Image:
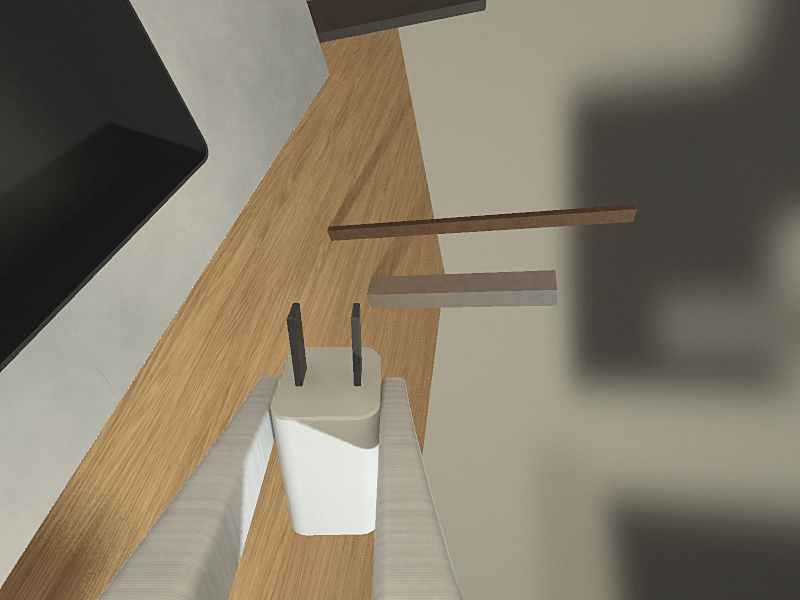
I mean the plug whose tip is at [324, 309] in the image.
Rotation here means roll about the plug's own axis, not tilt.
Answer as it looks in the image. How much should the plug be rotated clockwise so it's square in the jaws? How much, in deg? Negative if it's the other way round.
1.2
